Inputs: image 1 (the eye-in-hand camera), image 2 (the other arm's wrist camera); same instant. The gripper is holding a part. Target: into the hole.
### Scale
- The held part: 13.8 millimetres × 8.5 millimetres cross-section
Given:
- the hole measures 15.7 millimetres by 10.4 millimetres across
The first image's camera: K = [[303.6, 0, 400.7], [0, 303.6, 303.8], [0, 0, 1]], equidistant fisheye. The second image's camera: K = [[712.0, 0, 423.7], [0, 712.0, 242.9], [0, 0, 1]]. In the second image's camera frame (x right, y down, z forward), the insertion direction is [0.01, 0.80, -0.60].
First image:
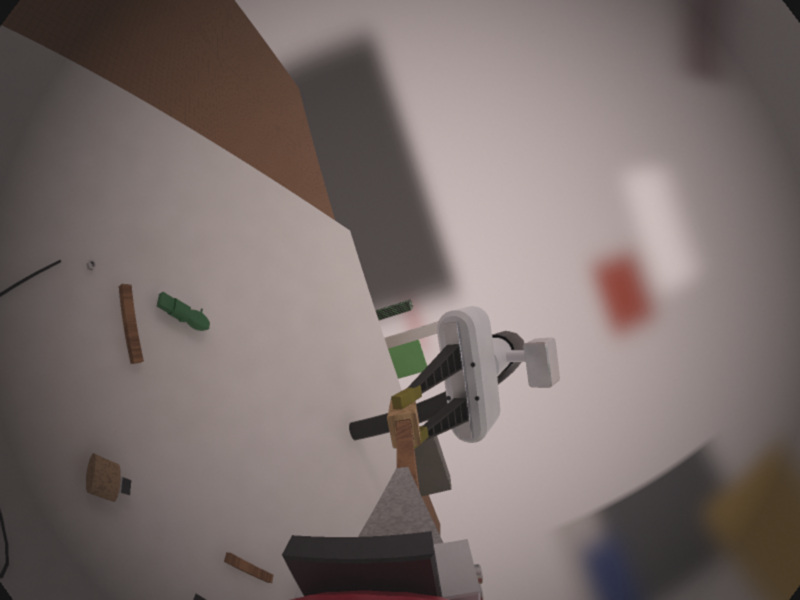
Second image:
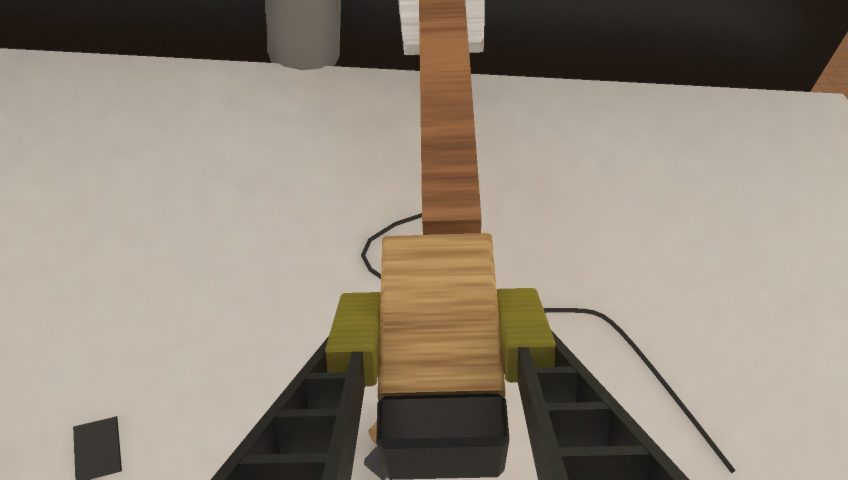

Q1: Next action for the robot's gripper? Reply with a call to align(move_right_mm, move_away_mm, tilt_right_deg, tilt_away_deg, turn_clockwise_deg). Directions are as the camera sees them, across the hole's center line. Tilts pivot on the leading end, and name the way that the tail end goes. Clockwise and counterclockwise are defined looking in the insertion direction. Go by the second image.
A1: align(-3.6, 1.2, 0, 2, 0)
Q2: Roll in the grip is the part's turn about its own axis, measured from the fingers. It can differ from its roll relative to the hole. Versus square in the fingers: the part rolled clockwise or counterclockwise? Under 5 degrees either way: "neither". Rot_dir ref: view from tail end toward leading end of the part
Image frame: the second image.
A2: neither
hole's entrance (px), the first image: (404, 431)
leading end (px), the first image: (405, 430)
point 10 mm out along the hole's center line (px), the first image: (403, 437)
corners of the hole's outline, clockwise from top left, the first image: (394, 421), (410, 419), (413, 440), (398, 442)
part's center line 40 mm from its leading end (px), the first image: (406, 459)
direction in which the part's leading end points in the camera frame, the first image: [-0.01, 0.01, 1.00]
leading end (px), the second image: (451, 231)
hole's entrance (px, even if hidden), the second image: (437, 259)
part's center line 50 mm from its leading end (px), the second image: (445, 85)
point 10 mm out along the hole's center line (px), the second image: (436, 226)
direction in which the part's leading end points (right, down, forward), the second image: [0.01, 0.82, -0.58]
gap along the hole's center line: 7.3 mm
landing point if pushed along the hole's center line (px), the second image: (453, 256)
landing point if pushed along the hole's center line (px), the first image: (405, 426)
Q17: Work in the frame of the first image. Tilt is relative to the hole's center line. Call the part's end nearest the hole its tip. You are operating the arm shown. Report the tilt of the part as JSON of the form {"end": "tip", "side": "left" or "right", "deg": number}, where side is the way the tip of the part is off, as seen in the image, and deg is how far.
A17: {"end": "tip", "side": "left", "deg": 2}
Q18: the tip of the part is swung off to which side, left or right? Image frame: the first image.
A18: left
